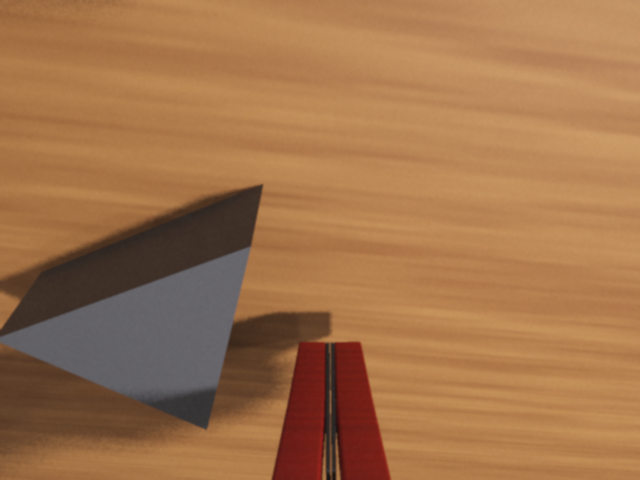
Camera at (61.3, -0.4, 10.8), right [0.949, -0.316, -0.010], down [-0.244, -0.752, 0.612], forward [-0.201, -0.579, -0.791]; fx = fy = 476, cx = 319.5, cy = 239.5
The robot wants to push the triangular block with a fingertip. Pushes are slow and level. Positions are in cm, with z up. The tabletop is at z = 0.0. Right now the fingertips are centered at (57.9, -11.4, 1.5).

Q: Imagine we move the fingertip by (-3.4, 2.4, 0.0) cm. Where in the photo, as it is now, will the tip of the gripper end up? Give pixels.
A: (191, 326)

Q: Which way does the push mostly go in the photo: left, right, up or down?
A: left

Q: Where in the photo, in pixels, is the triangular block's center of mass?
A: (162, 313)

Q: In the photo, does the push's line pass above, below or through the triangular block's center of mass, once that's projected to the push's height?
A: Through it

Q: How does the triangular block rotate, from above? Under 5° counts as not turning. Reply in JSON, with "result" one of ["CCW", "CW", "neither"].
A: {"result": "neither"}

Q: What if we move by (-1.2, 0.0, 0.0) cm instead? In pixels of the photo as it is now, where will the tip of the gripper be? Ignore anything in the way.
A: (294, 362)

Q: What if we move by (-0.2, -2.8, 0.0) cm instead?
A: (350, 406)
